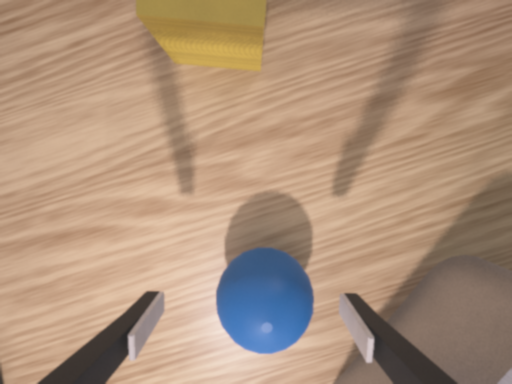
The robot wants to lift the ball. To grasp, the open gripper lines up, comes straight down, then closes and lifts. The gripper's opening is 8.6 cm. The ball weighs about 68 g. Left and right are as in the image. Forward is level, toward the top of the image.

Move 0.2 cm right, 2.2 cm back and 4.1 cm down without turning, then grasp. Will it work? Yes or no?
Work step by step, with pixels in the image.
Open fingertips: (191, 299) and (320, 301)
Their height above the table: 2.0 cm
Way in: clear.
The fingers overlap it by 4.0 cm from their tips.
Width at the pads: 6.0 cm
Once gripped, the pads press on it head-on.
Weight: about 68 g
Center of mass: (264, 296), 0.8 cm horizontally from the middle of where it's gripped
The pads can hold that.
Answer: Yes
